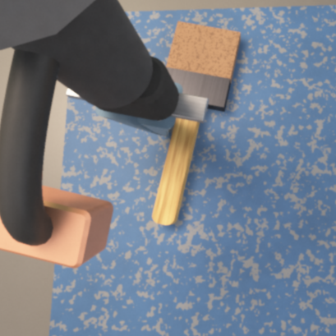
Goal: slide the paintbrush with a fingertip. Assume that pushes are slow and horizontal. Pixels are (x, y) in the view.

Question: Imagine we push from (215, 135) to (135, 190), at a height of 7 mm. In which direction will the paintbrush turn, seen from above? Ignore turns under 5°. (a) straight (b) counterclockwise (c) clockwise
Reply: c
